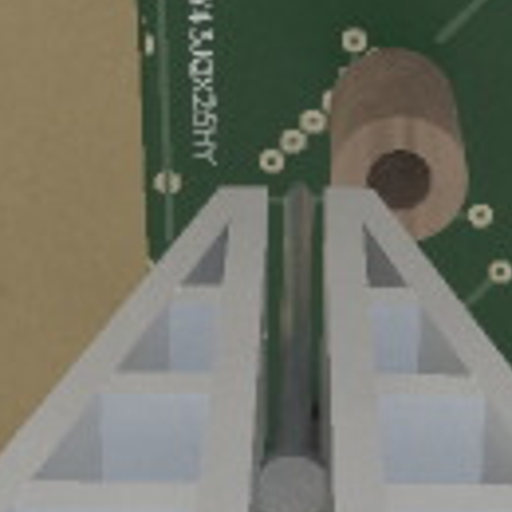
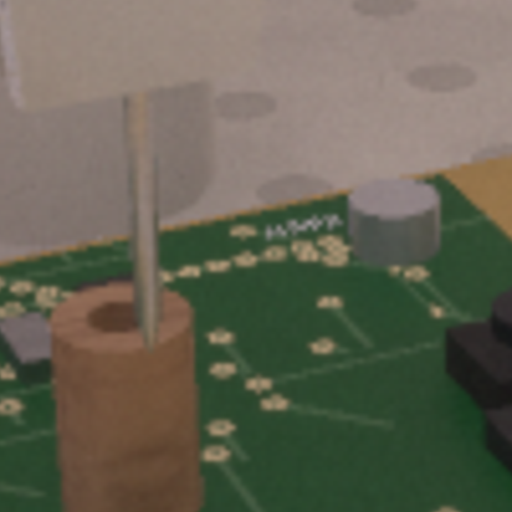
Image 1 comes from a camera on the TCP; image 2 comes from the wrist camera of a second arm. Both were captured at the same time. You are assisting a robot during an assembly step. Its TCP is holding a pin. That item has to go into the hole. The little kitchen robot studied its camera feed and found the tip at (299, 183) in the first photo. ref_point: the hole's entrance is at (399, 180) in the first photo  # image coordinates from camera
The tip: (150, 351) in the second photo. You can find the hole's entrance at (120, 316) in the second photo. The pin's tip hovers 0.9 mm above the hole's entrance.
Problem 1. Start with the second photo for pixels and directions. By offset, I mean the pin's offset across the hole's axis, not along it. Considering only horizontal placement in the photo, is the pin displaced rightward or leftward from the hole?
It's displaced rightward.
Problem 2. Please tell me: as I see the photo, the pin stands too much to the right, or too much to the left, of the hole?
Too much to the right
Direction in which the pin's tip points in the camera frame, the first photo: [-0.02, -0.29, 0.96]
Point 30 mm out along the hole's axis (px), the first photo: (420, 376)
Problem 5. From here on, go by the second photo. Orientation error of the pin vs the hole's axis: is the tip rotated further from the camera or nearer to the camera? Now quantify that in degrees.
0°
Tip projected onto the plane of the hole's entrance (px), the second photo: (150, 363)
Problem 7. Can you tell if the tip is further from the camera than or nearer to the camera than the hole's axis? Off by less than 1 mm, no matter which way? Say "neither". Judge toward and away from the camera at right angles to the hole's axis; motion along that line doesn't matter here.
Nearer
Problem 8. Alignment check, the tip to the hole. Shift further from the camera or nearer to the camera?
Further
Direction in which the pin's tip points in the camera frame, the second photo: [0.03, 0.93, 0.37]
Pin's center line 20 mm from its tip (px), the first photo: (296, 308)
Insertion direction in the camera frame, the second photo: [0.04, 0.93, 0.37]
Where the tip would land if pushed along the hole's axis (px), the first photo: (299, 178)
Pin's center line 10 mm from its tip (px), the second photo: (143, 219)
